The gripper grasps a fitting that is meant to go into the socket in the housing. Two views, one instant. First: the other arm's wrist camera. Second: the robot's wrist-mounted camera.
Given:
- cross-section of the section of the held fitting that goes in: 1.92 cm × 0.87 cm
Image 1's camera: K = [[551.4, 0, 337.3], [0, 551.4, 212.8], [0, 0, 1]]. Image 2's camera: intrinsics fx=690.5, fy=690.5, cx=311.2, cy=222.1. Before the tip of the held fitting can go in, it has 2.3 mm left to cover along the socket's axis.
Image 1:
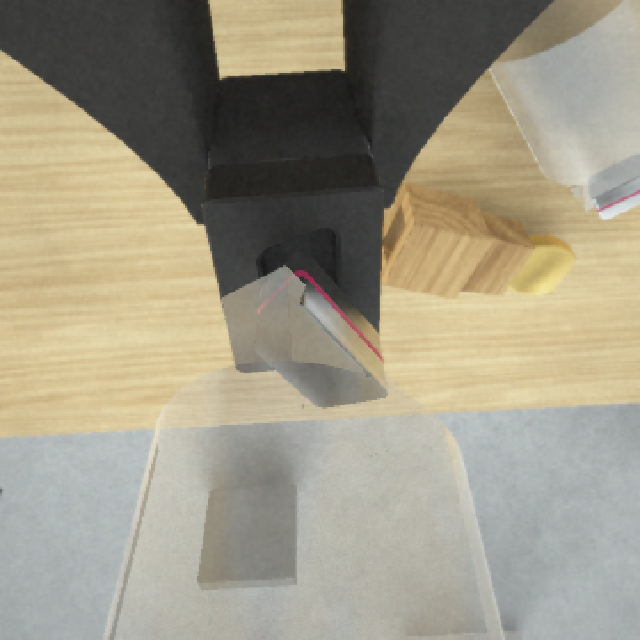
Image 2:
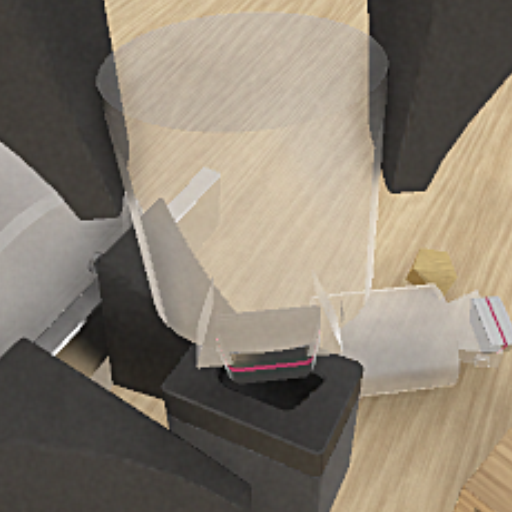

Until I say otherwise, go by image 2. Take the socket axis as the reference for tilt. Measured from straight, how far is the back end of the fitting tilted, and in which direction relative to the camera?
3°, toward the camera

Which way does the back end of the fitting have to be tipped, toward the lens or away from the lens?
Away from the lens

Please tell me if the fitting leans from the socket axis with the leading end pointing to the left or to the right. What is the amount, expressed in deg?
3° right

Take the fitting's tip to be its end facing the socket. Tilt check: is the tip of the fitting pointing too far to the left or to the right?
right

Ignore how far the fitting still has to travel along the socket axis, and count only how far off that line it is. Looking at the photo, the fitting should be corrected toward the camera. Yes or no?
Yes

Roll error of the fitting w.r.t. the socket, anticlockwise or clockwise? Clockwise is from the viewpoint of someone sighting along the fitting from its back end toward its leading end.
Anticlockwise
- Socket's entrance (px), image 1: (302, 292)
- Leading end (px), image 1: (316, 306)
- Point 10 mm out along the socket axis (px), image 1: (307, 354)
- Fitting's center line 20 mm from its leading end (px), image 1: (318, 453)
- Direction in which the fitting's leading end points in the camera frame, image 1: [-0.04, -0.59, 0.81]
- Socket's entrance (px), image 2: (264, 375)
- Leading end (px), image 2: (270, 361)
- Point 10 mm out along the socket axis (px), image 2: (264, 339)
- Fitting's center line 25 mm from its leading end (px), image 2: (262, 268)
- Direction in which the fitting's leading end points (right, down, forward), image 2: [0.01, 0.72, 0.70]
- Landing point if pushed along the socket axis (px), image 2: (270, 369)
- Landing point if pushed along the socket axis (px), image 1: (315, 293)

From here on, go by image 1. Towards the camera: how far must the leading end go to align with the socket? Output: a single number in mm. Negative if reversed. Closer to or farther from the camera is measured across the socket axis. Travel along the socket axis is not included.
0.4

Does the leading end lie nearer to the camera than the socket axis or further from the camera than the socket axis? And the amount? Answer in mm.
0.4 mm further

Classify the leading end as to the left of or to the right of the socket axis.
Right

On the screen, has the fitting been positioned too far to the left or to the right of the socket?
It has been positioned too far to the right.
